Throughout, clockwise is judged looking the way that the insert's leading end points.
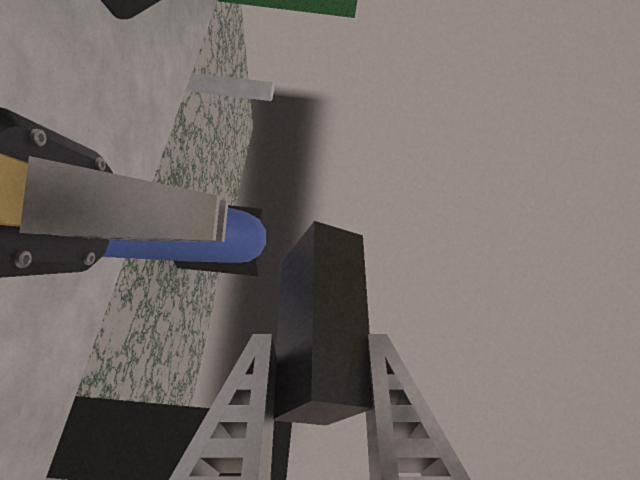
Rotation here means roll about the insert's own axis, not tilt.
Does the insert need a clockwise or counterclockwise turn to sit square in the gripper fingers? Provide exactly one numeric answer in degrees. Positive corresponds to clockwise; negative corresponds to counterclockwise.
-26
